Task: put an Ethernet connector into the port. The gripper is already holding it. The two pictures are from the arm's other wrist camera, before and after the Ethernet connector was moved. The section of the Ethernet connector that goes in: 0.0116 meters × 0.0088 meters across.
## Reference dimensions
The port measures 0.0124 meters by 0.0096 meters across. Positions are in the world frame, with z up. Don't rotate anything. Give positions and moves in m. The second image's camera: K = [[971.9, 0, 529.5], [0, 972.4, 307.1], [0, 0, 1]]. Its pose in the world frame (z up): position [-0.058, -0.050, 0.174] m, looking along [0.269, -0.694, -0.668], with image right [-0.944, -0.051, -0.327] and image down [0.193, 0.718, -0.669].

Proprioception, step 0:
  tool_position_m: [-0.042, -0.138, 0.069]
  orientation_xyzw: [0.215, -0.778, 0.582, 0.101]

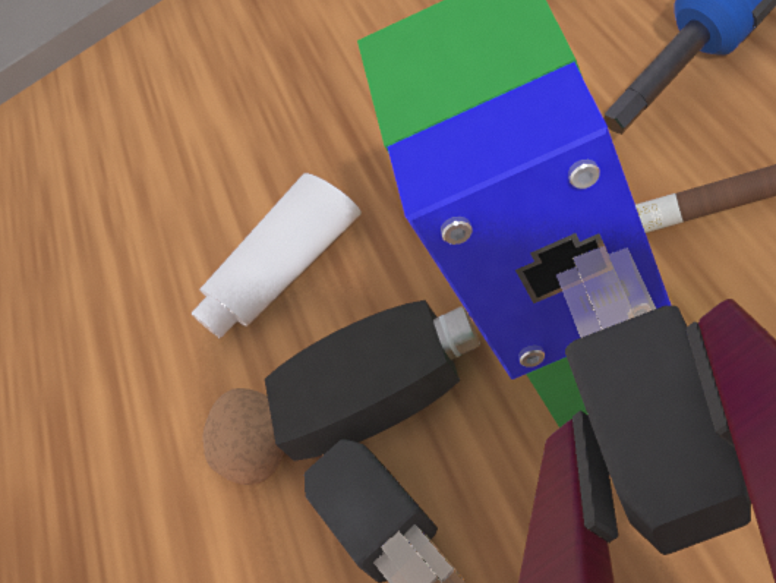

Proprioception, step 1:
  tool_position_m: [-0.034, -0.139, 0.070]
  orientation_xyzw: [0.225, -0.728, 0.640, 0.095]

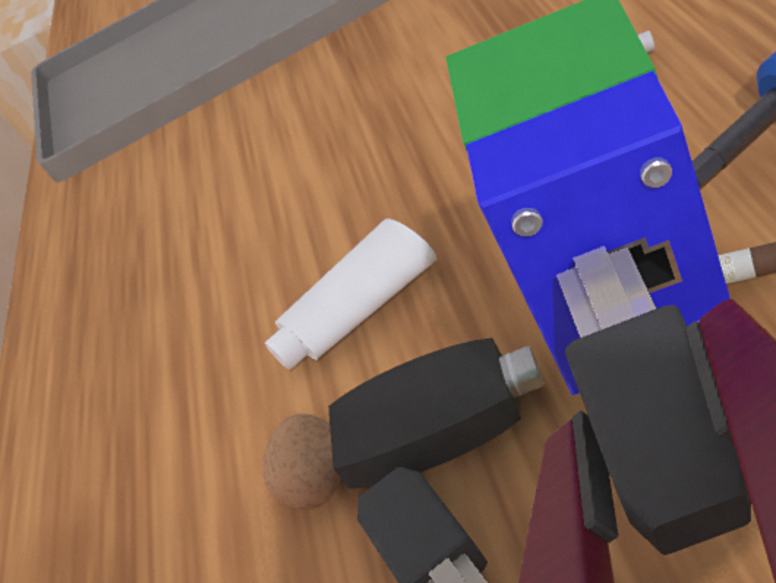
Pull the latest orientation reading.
[0.225, -0.728, 0.640, 0.095]
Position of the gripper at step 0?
[-0.042, -0.138, 0.069]
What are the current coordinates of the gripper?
[-0.034, -0.139, 0.070]
